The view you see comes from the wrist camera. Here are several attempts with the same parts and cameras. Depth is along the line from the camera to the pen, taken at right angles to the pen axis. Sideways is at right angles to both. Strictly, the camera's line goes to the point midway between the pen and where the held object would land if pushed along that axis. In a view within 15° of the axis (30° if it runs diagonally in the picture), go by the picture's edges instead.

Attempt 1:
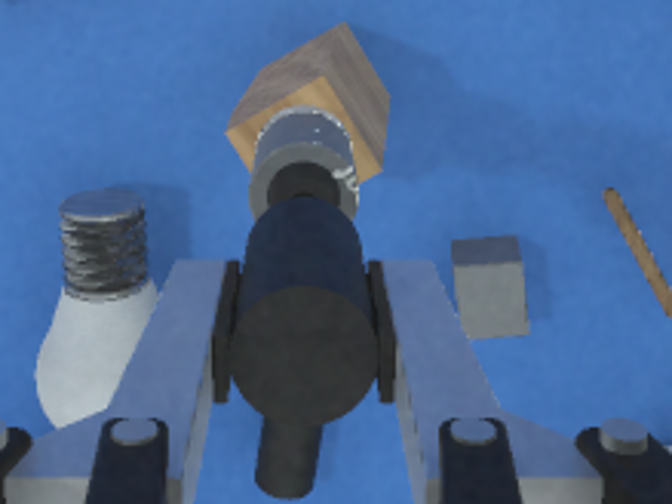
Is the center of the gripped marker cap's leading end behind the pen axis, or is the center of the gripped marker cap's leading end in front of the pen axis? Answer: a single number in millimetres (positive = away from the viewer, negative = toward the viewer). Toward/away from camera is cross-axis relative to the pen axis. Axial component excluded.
0
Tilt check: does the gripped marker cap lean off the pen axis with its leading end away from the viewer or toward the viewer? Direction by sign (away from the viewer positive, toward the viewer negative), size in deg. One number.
0
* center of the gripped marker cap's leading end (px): (303, 252)
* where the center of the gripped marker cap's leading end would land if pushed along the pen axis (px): (303, 220)
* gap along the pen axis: 17 mm

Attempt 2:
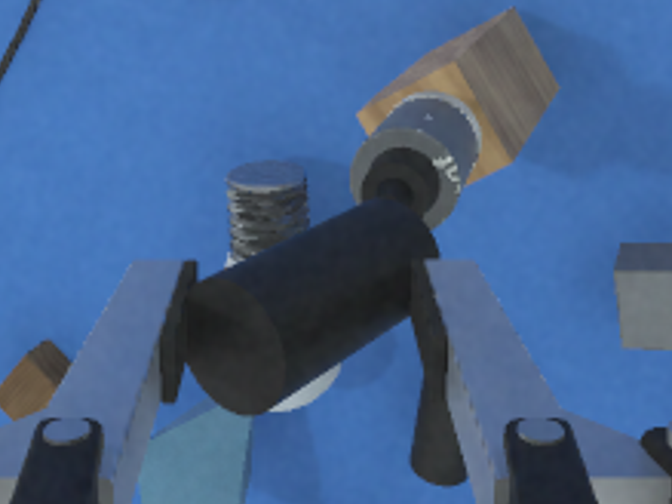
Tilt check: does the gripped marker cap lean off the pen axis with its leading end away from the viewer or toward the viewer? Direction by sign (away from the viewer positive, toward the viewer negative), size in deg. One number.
-12
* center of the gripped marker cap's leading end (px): (391, 255)
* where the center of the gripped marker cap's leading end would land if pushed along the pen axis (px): (412, 217)
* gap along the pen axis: 20 mm

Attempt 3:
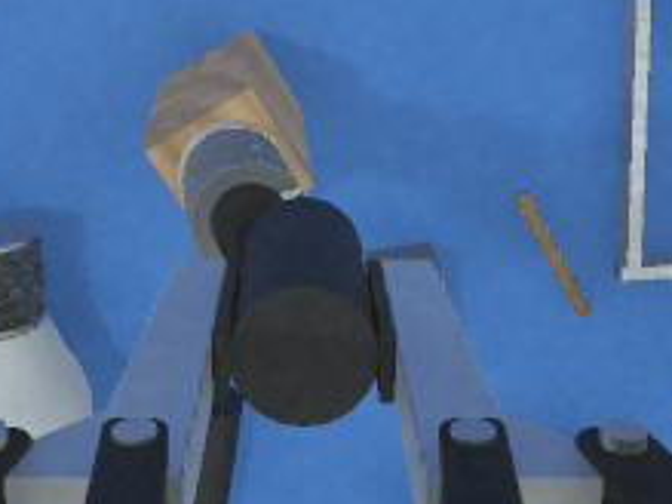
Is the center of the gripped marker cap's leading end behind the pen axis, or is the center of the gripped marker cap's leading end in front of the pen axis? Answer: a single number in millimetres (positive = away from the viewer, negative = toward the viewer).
3
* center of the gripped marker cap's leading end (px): (303, 252)
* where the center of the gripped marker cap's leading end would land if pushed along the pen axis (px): (301, 248)
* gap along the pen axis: 2 mm

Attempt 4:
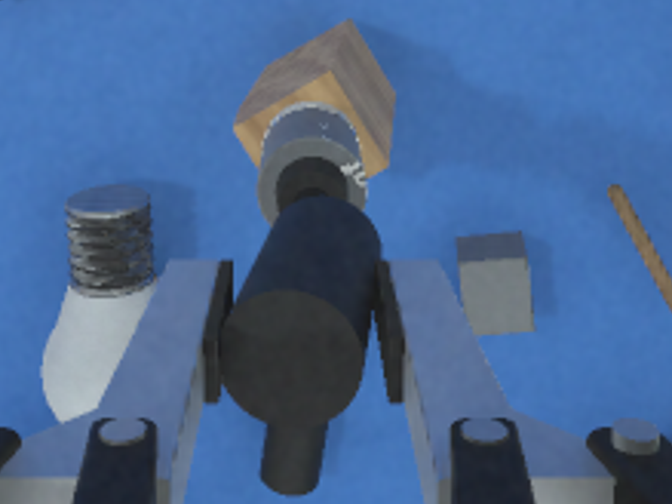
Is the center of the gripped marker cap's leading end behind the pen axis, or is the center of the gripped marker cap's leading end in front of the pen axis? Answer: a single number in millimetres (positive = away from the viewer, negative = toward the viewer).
1
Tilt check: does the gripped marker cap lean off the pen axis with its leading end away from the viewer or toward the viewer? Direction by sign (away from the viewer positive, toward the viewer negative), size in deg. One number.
-1
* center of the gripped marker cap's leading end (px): (324, 250)
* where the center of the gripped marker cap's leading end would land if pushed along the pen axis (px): (322, 218)
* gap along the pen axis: 18 mm

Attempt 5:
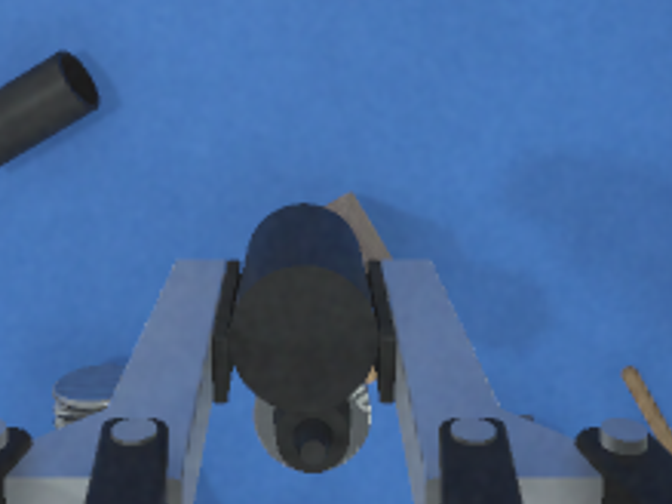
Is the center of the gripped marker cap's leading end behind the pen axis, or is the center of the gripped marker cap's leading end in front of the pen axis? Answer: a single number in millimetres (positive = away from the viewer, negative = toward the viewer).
-35
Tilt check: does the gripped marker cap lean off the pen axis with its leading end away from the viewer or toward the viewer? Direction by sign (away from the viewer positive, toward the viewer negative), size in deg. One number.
0
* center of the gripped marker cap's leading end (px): (303, 260)
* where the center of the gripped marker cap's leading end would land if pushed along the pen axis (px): (303, 256)
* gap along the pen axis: 2 mm

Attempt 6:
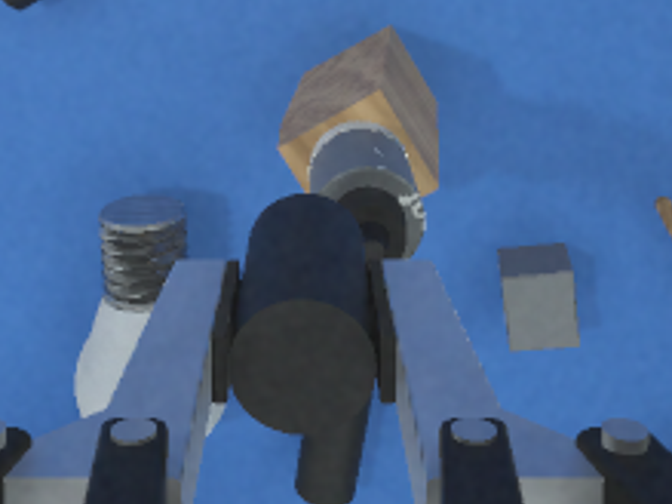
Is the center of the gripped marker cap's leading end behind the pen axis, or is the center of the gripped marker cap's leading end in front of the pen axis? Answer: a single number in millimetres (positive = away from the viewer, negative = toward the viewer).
-5
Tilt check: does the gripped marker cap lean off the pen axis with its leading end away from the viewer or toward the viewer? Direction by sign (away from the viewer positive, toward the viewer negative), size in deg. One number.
-2
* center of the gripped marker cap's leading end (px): (306, 247)
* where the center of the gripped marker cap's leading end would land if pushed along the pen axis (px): (306, 229)
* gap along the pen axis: 9 mm
